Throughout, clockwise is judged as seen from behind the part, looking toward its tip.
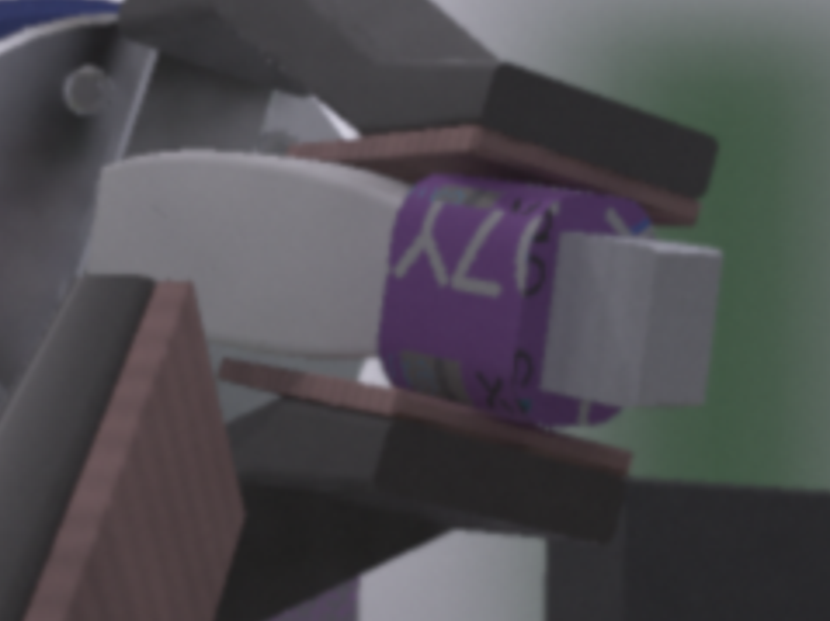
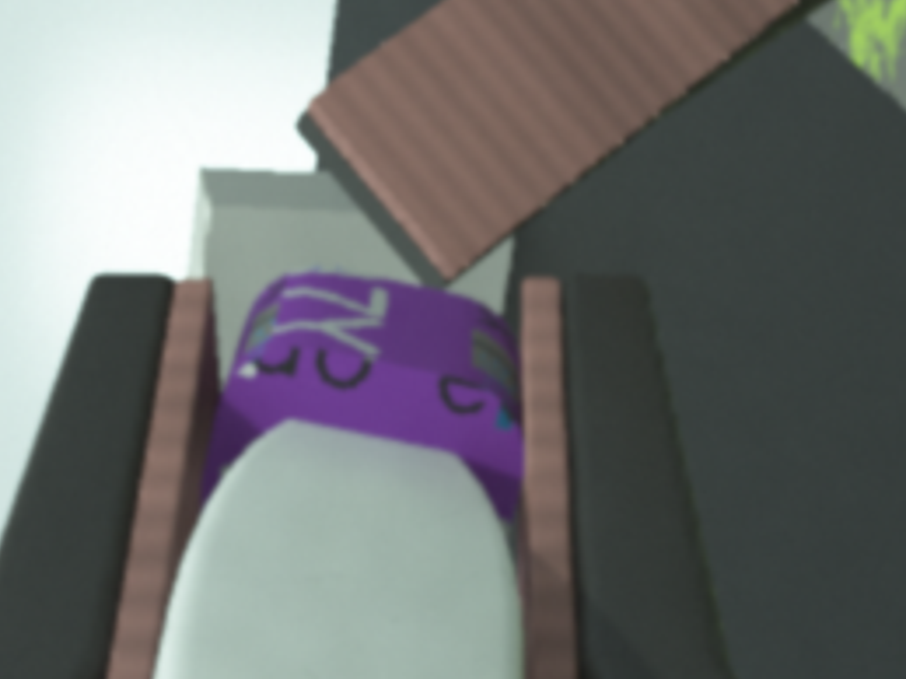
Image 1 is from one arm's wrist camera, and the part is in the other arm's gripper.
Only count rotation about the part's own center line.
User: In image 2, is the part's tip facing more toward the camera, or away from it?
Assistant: Away
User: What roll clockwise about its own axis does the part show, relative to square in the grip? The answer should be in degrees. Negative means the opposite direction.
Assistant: +12.3
